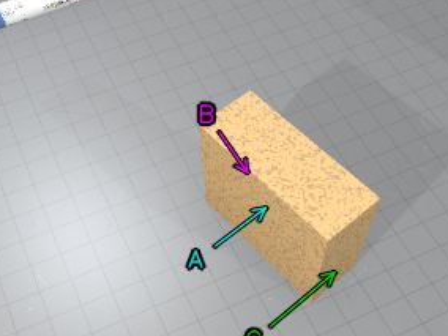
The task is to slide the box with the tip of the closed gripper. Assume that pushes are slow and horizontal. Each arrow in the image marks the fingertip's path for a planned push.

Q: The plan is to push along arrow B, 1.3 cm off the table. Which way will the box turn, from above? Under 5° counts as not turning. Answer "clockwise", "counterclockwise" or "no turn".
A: no turn
